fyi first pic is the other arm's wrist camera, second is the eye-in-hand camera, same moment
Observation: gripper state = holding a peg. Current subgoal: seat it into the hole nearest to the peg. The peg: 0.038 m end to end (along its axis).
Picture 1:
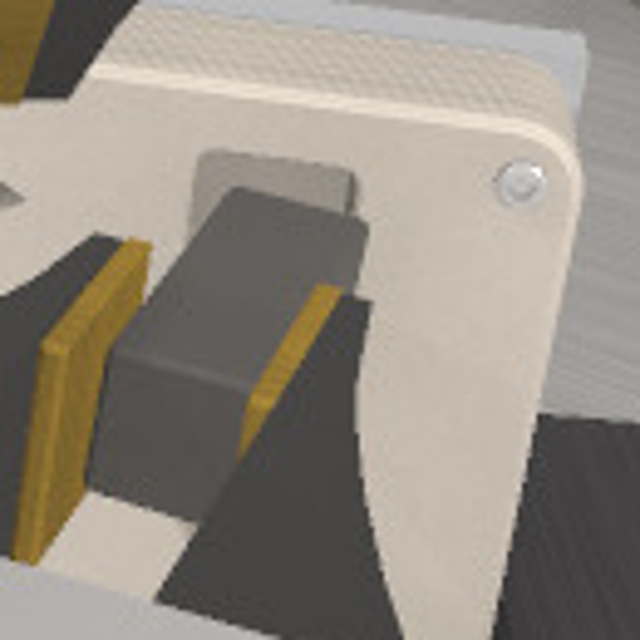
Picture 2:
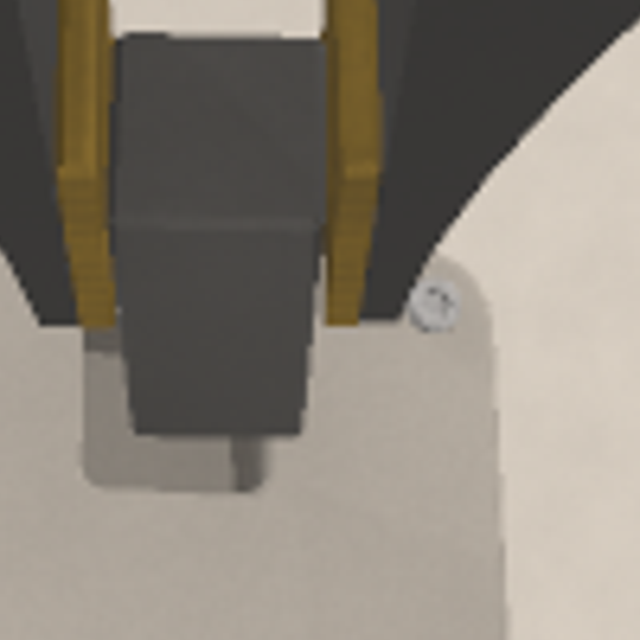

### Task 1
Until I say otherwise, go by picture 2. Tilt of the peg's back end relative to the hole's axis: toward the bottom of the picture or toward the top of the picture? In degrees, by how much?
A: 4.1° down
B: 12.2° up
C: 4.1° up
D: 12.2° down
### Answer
C

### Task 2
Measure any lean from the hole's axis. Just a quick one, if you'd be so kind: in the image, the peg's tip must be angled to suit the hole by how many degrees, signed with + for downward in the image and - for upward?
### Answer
-4.1°

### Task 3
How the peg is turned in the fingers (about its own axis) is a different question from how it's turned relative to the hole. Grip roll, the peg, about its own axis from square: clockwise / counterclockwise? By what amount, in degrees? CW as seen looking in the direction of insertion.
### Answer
Clockwise, 1.9°

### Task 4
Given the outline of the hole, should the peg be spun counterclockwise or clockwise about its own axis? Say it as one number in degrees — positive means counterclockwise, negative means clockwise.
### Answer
2.6

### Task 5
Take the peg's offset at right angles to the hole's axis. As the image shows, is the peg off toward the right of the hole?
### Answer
Yes

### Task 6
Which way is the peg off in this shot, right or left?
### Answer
It's off to the right.

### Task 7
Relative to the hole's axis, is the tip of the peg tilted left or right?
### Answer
Right

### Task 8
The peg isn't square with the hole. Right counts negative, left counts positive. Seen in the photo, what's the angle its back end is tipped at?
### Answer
11.9°

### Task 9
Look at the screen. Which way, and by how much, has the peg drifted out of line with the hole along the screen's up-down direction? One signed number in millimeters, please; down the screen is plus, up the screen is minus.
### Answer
-1 mm

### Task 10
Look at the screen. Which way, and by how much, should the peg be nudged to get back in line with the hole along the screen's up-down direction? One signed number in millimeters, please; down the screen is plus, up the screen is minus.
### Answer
+1 mm
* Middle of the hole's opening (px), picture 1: (267, 234)
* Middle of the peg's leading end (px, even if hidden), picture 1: (287, 265)
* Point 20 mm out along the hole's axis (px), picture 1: (259, 340)
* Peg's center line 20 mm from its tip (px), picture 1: (232, 351)
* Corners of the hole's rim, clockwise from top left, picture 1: (197, 151), (359, 174), (335, 315), (178, 292)
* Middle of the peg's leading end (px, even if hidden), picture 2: (219, 359)
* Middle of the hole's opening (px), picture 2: (175, 398)
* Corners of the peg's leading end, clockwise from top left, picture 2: (145, 286), (297, 290), (295, 434), (139, 431)
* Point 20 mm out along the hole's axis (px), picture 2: (230, 323)
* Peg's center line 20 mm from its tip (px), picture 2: (218, 252)
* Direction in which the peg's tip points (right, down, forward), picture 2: [-0.04, 0.37, 0.93]
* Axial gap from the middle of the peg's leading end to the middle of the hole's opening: 8 mm
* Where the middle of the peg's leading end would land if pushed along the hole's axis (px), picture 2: (199, 387)
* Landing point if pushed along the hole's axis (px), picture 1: (289, 227)

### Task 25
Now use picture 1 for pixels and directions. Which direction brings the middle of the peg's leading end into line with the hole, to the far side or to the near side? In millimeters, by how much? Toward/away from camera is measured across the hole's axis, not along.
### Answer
Far side, 1 mm

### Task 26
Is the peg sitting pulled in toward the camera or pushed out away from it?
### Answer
Pulled in toward the camera, 1 mm.

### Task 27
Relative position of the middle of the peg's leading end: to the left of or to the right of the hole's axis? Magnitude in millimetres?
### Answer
Right, 2 mm
